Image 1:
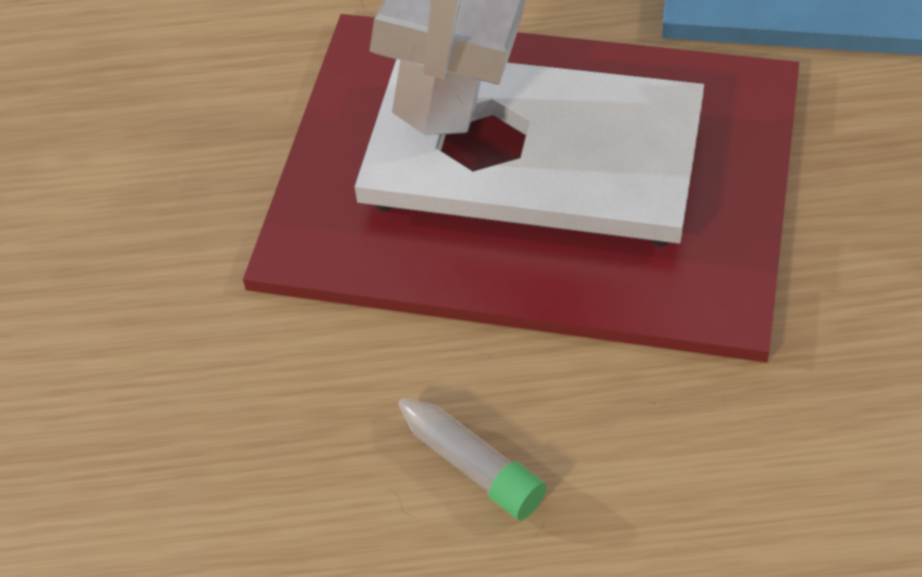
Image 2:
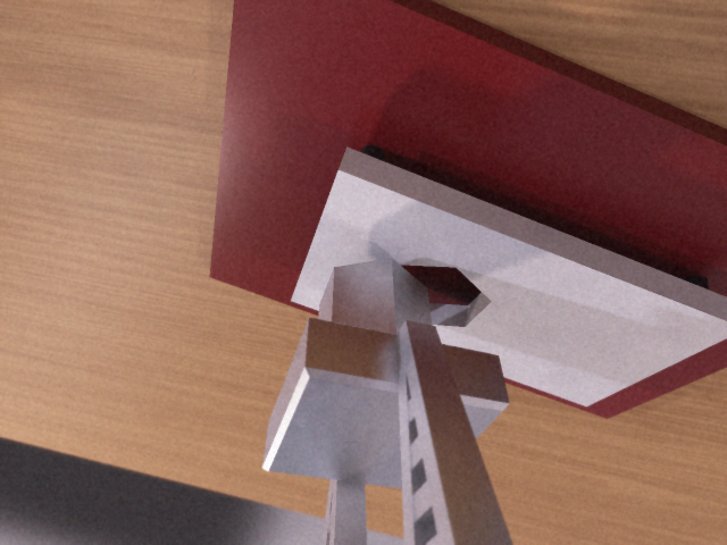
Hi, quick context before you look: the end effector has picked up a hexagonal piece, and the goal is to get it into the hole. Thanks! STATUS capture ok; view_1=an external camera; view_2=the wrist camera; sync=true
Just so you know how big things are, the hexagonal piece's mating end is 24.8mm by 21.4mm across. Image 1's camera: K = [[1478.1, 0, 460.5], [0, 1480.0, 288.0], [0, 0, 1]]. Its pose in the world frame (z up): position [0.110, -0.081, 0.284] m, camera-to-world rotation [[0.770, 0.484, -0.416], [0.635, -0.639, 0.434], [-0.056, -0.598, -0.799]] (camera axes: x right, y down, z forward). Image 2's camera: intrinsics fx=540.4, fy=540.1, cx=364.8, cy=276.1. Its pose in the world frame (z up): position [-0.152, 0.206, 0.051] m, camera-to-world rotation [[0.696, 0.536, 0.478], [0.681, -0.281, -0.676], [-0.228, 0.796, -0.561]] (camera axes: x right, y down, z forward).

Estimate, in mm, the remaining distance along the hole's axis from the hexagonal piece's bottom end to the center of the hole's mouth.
5.1 mm
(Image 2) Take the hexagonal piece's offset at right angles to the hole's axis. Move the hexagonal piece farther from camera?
Yes
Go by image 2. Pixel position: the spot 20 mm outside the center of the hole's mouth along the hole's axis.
(416, 373)
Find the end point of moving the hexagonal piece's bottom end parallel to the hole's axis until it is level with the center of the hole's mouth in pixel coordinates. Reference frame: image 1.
(434, 125)
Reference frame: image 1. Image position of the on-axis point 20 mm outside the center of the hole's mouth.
(479, 83)
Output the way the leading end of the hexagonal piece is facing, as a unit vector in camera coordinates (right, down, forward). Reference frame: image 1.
[-0.16, 0.73, 0.66]
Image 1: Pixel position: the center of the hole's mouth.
(482, 134)
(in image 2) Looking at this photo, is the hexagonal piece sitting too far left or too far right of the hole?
It's sitting too far left.
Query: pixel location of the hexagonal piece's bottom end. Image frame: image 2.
(372, 292)
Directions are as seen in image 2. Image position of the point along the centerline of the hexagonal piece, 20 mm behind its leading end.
(374, 365)
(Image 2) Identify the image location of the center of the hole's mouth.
(431, 297)
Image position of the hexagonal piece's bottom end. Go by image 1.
(433, 113)
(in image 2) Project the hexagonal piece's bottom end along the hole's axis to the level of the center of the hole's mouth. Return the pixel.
(377, 274)
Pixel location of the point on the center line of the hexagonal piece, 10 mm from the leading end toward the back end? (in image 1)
(438, 83)
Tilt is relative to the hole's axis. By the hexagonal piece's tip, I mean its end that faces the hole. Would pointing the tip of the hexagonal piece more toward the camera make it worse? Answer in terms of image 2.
No
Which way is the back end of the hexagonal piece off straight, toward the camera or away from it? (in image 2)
Toward the camera, by 11.0°.
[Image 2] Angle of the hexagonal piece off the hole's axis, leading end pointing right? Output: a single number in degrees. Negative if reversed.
-12.8
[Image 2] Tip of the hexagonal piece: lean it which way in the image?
Right
